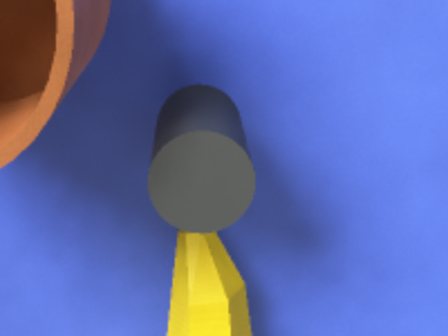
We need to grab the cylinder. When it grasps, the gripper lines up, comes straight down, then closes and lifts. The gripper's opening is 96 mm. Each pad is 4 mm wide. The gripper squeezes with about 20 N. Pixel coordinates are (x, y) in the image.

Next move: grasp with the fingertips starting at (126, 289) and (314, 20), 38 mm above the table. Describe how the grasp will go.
It's held firmly, and lifts cleanly.
